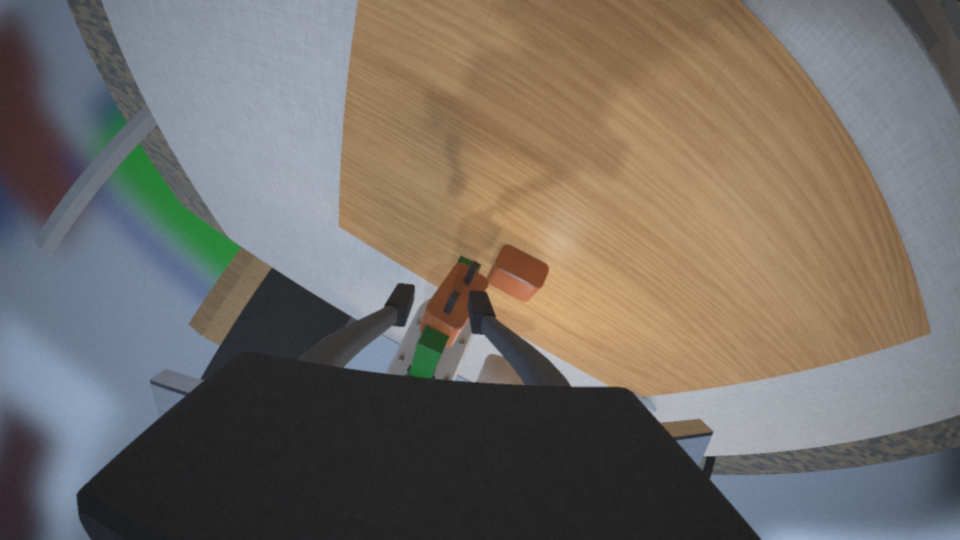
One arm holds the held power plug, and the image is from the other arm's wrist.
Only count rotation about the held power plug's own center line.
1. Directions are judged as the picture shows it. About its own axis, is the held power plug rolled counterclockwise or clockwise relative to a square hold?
clockwise

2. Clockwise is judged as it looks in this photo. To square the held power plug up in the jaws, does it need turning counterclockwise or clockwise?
counterclockwise
